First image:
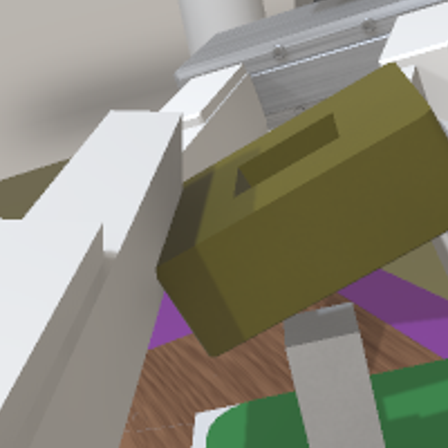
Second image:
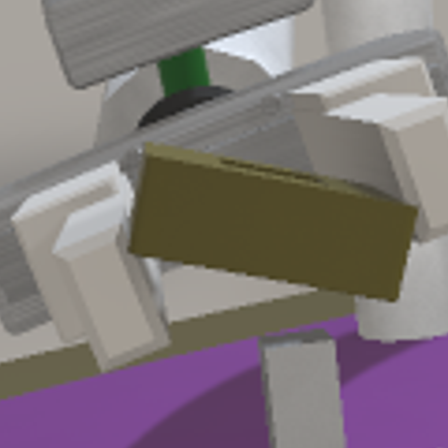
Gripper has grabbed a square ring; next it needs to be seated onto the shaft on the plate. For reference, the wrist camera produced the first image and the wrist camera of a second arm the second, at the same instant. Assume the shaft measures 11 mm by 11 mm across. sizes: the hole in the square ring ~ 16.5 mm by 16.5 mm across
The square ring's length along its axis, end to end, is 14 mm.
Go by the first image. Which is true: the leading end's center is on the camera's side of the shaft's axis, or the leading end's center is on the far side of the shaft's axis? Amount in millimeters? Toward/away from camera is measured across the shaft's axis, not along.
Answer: 0 mm
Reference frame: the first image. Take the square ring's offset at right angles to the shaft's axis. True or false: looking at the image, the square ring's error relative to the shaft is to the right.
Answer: True
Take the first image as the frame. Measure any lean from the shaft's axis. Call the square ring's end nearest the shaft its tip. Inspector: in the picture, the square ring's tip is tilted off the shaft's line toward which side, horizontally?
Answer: Right
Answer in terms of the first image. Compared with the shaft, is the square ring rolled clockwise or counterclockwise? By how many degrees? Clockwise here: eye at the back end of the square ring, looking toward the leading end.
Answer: Clockwise, 1°
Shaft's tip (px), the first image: (319, 324)
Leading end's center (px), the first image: (335, 235)
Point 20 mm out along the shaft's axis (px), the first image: (290, 199)
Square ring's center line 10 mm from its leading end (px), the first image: (301, 178)
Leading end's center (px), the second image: (253, 260)
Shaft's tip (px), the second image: (295, 338)
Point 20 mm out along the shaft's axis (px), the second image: (281, 214)
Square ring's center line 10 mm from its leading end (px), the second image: (266, 198)
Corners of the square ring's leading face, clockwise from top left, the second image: (127, 224), (357, 266), (400, 304), (127, 254)
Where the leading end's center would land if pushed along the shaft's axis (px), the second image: (262, 342)
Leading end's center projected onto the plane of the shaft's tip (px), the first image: (353, 317)
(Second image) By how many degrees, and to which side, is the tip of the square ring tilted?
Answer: 18° to the left
